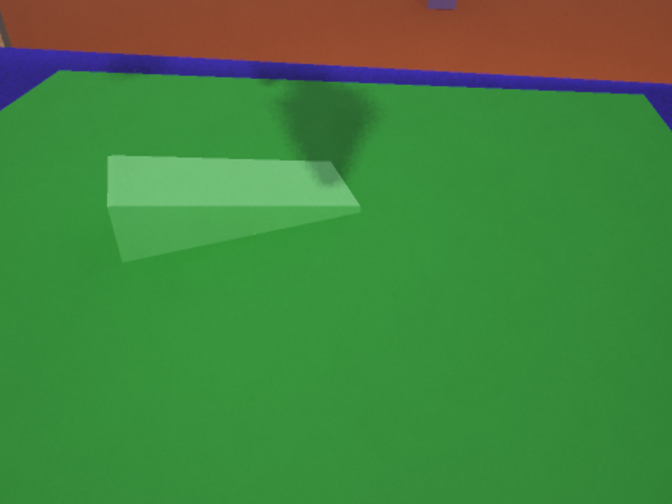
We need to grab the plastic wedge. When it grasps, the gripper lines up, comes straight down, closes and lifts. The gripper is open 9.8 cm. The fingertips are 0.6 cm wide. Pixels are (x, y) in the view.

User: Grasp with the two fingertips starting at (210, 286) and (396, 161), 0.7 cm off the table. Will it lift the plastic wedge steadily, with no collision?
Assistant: No
